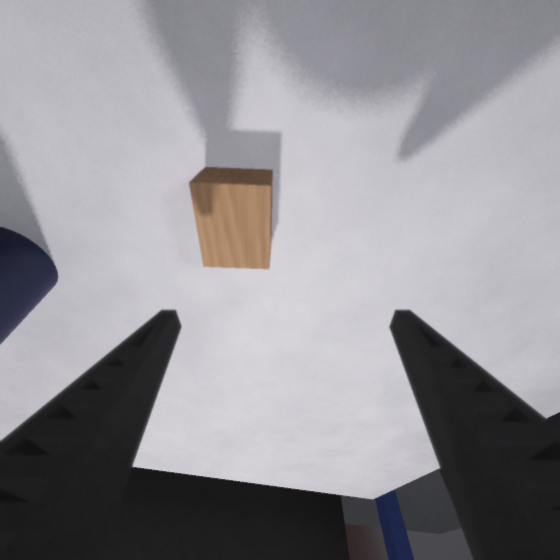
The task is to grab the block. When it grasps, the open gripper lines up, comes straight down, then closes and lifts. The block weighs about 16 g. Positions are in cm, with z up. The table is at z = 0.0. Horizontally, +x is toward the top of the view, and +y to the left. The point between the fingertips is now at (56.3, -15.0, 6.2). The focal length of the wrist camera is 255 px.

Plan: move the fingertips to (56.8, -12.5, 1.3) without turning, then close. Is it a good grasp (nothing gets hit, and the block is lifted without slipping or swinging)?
Yes.
